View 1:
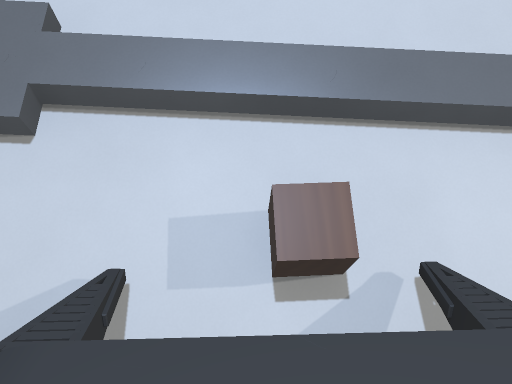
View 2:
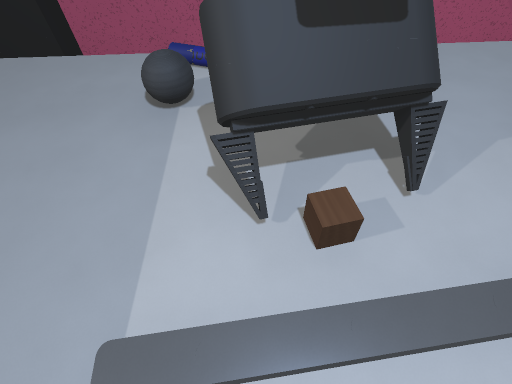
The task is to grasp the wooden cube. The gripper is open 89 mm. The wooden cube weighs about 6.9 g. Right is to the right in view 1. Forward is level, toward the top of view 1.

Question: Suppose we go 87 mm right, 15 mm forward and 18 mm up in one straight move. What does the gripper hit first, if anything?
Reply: The wooden cube
